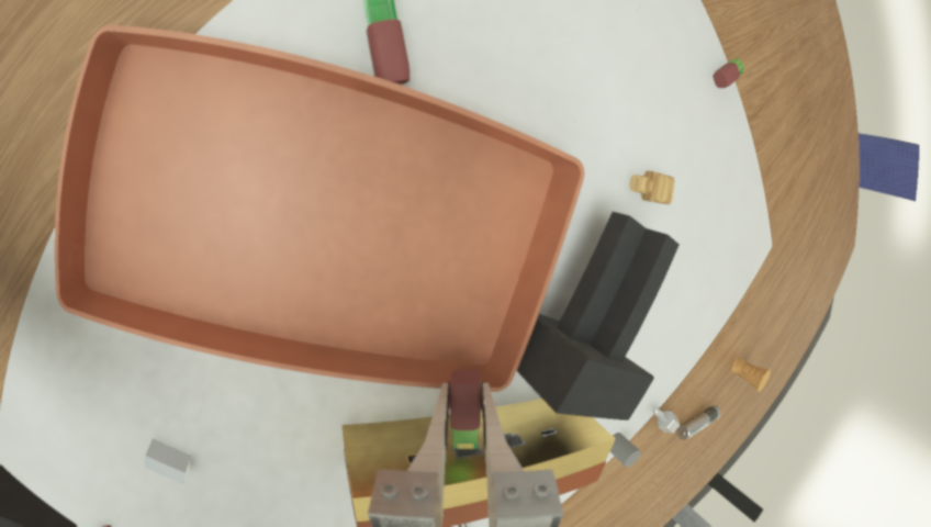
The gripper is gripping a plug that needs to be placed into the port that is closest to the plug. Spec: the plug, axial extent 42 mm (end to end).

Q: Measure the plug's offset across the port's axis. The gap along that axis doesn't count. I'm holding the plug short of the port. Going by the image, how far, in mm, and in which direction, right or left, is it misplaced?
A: 1.5 mm, left
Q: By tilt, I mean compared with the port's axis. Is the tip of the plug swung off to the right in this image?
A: Yes.
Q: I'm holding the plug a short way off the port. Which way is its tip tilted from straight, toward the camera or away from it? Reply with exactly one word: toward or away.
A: away
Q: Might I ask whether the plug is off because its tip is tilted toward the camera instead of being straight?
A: No
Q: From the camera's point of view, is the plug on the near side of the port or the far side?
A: The near side.
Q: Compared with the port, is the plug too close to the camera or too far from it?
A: Too close
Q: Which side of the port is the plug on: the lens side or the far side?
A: the lens side
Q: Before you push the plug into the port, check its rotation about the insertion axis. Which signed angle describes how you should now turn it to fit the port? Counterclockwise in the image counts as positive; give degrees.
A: +21°
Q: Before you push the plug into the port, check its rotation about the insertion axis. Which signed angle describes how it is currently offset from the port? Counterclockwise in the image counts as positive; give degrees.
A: -21°
